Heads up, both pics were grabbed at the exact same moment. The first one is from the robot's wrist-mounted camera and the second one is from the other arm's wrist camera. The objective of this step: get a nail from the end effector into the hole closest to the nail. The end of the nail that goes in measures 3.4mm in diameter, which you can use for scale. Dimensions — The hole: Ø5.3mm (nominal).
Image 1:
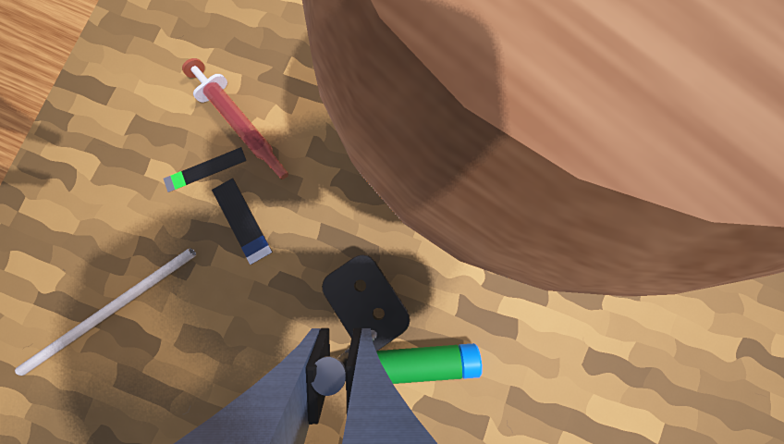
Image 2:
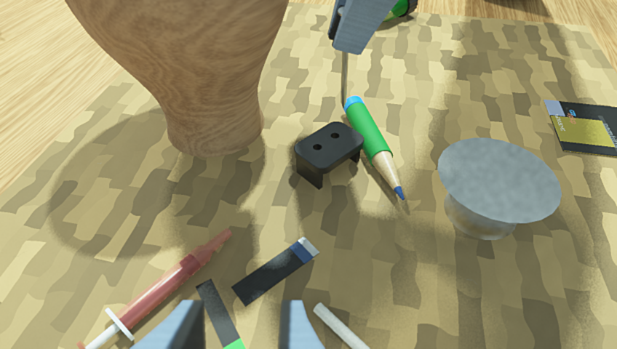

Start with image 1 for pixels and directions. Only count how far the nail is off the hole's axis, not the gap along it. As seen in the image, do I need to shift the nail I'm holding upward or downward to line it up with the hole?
upward

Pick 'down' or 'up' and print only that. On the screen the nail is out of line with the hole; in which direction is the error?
down

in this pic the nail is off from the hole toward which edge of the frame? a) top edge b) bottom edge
b

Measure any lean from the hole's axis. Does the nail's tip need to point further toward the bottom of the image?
No

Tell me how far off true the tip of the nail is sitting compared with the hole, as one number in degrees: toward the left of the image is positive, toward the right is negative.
-5°
